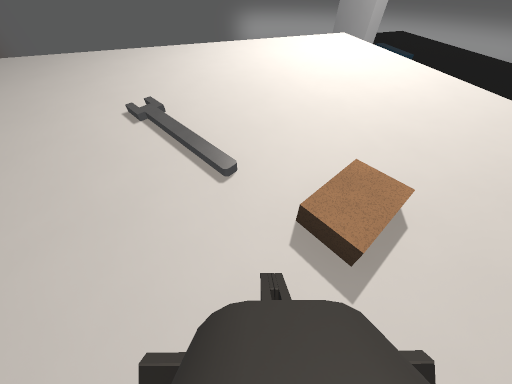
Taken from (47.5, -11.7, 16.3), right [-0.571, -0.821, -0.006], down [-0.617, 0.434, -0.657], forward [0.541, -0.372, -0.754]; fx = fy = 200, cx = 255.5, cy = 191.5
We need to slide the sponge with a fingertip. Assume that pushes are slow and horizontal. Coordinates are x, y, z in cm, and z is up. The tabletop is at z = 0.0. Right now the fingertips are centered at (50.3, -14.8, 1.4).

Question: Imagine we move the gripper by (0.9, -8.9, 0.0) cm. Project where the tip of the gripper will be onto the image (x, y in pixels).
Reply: (343, 216)

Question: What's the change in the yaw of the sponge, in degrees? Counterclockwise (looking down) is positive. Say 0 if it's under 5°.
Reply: 0

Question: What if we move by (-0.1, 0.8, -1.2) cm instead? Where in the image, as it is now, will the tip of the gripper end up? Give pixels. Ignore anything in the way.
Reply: (262, 299)

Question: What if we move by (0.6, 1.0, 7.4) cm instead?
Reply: (252, 236)

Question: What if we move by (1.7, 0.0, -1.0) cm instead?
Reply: (256, 271)

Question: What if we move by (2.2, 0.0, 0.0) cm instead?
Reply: (253, 261)

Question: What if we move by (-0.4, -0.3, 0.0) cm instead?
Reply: (278, 289)

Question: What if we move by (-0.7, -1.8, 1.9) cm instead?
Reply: (301, 270)
